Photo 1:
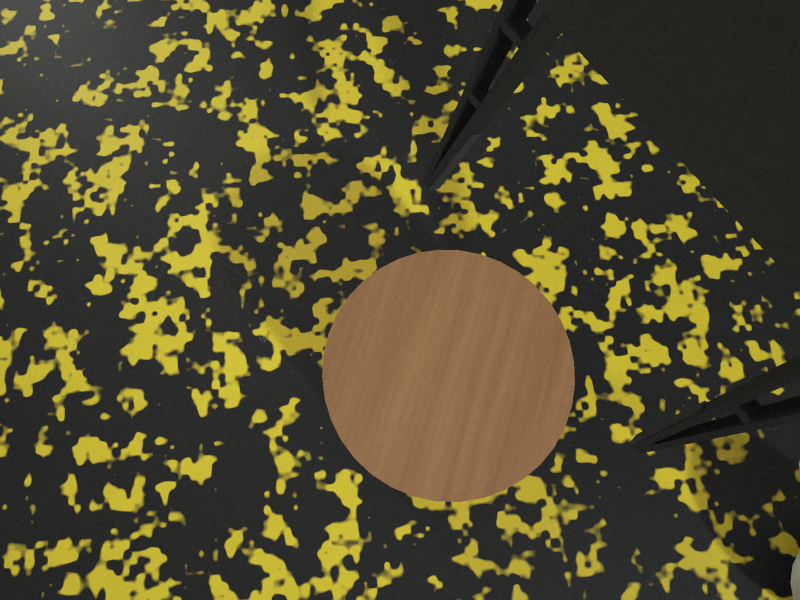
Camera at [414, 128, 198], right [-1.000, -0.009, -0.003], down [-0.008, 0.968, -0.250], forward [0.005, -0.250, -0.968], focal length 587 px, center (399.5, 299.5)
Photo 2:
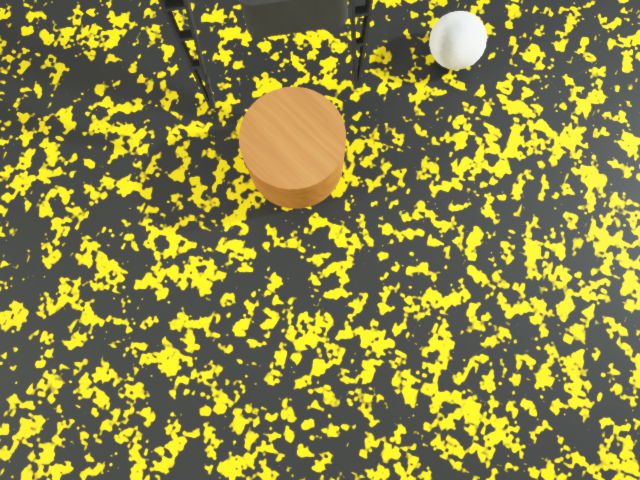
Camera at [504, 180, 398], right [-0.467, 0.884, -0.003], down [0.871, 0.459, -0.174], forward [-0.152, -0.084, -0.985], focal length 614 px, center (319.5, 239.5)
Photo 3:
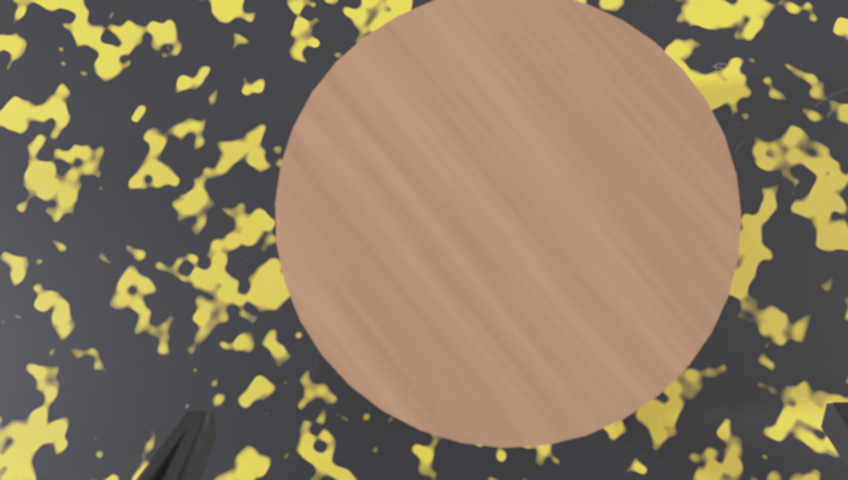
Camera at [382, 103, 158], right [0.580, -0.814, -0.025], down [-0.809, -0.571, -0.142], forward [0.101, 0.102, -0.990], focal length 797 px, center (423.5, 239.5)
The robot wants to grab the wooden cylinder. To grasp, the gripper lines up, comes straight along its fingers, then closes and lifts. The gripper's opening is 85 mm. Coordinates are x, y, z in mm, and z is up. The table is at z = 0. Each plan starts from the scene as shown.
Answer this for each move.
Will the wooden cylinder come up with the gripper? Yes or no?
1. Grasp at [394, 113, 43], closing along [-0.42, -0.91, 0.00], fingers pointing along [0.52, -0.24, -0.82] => Yes
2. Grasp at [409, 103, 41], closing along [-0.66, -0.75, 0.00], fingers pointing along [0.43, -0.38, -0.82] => Yes
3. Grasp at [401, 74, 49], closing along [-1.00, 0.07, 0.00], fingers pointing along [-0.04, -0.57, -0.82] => No
